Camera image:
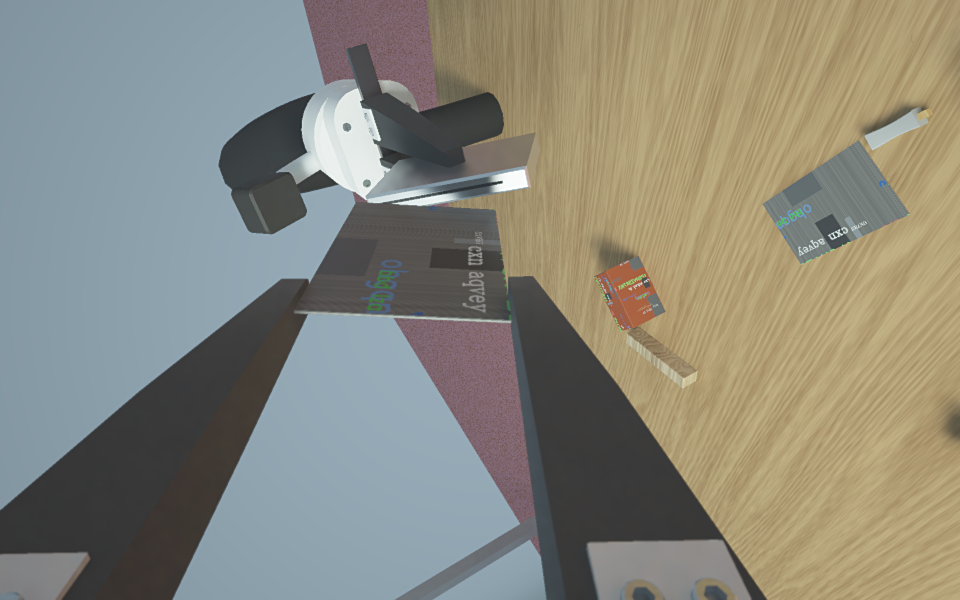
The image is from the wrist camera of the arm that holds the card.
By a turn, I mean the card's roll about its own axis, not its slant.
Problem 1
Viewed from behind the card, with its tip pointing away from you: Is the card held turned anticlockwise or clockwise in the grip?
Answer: clockwise
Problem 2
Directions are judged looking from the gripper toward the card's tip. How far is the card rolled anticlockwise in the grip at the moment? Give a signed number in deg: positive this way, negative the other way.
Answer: -4
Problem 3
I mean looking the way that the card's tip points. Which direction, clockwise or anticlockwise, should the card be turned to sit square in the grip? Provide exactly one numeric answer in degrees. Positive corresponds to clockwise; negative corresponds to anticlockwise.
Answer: -4
